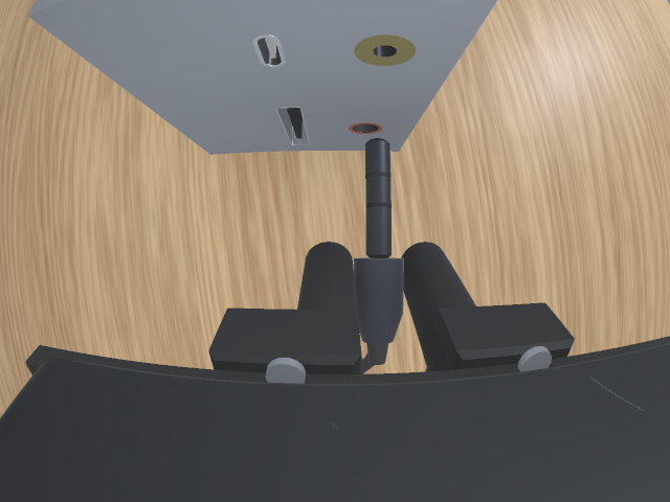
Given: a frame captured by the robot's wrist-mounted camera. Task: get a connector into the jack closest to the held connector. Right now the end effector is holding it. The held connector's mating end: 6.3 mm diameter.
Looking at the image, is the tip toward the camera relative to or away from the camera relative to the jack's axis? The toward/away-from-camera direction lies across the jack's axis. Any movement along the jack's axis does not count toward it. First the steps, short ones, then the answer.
Tip at (377,140), jack at (365,128)
Gap along the axis ≈ 3.0 mm
Pushed straight in, it lands at (377,130)
Its miss has a component of 1.7 px away from the camera
Scale that way ≈ 1.28 px/mm
Offset = 1.7 / 1.28 = 1.3 mm
So: Away
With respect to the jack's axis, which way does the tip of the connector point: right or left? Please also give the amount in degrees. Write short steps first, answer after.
Tip at (377,140)
50 mm back along its center line: (377,337)
If it were straight, that would be at (377,337)
The difference has a component of 0.0 px left
At about 3.95 px/mm, that's 0.0 / 3.95 = 0.0 mm
Its tail end leans asin(0.0 / 50) = 0° that way
So: 0°
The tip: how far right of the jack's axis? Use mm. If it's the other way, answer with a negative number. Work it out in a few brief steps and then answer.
Tip at (377,140), jack at (365,128)
Gap along the axis ≈ 3.0 mm
Pushed straight in, it lands at (377,130)
Its miss has a component of 11.6 px right
Scale that way ≈ 3.91 px/mm
Offset = 11.6 / 3.91 = 3.0 mm
So: 3.0
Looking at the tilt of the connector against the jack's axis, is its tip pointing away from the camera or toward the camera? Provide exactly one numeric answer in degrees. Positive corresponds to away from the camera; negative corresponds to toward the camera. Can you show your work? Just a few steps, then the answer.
If it were straight, the connector would be seen about 72° from end-on
It's seen about 72° from end-on
Its tail end leans 72 - 72 = 0°
So: 0
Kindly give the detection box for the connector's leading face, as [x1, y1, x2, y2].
[368, 138, 386, 143]
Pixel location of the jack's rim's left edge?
(352,128)
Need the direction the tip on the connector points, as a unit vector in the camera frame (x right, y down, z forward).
[0.00, -1.00, 0.00]
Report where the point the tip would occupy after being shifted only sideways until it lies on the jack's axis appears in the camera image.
(365,139)
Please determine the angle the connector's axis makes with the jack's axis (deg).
0°
